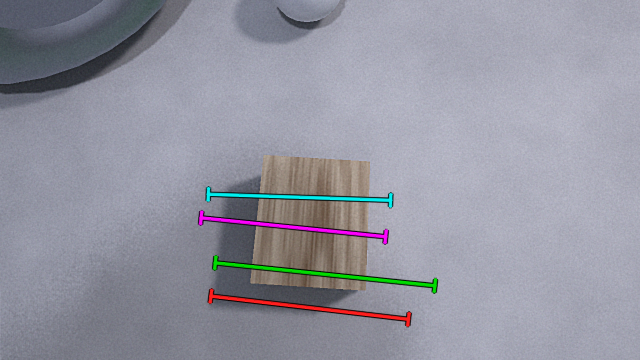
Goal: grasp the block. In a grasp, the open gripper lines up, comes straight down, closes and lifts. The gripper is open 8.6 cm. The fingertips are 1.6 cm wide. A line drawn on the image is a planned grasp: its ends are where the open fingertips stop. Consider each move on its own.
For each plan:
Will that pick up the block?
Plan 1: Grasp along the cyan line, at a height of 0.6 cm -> Yes.
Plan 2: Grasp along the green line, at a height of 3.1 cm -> No.
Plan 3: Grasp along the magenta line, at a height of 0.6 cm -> Yes.
